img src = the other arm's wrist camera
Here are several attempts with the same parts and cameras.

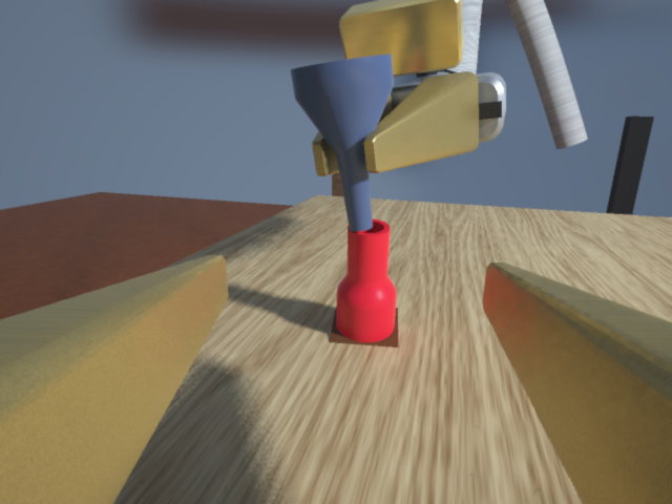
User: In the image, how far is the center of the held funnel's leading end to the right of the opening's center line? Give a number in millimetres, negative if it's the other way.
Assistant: -3.4
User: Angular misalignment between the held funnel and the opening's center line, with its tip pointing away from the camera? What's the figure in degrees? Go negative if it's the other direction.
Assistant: -5
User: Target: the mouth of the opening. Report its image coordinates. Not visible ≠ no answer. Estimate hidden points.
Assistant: [368, 226]
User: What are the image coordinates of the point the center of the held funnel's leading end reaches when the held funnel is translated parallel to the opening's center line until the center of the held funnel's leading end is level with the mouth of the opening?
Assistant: [360, 234]
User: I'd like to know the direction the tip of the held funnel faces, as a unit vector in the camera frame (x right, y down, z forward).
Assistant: [0.14, 0.92, 0.37]
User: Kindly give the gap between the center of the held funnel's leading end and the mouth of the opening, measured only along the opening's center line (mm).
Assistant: 3.5 mm

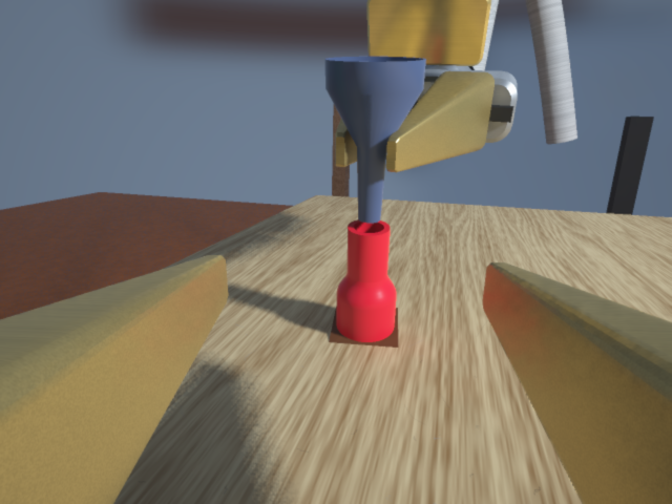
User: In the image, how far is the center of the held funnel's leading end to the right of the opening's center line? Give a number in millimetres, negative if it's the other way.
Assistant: +0.1
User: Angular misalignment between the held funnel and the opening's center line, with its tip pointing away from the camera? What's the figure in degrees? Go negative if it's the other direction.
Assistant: 0
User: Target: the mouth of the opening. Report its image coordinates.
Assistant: [368, 226]
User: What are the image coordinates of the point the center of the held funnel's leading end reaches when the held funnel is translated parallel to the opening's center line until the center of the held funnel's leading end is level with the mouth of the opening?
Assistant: [369, 226]
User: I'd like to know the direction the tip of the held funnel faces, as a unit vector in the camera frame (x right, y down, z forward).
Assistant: [0.00, 0.89, 0.46]
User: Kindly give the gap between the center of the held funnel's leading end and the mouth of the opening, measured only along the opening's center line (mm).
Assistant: 3.7 mm

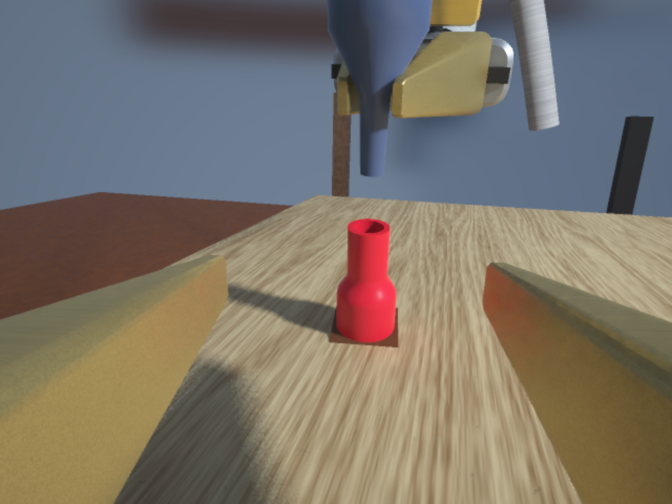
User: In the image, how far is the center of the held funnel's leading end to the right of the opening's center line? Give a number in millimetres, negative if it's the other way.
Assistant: +0.4
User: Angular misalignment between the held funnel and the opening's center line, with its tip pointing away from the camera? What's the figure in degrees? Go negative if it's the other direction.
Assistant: -2
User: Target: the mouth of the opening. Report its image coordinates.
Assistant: [368, 226]
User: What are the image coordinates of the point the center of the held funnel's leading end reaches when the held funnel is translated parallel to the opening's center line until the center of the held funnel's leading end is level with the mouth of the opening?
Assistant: [369, 225]
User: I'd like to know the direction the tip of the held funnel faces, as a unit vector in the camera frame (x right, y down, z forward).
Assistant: [-0.01, 0.90, 0.43]
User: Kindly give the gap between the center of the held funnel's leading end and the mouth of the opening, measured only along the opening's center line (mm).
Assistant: 23.3 mm

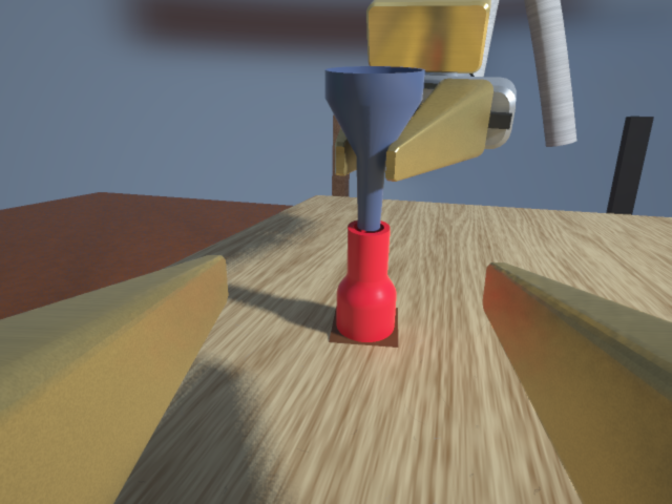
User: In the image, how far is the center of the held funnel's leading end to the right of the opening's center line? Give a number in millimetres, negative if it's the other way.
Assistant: 0.0
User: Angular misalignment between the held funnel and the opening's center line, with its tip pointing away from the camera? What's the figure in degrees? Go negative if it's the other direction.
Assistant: 0
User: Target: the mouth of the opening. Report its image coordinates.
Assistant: [368, 226]
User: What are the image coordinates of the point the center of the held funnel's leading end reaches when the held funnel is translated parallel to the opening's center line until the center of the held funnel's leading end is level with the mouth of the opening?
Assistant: [368, 226]
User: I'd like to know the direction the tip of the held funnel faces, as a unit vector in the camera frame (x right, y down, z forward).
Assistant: [0.00, 0.89, 0.46]
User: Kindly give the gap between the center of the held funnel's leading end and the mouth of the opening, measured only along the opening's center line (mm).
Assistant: 0.1 mm
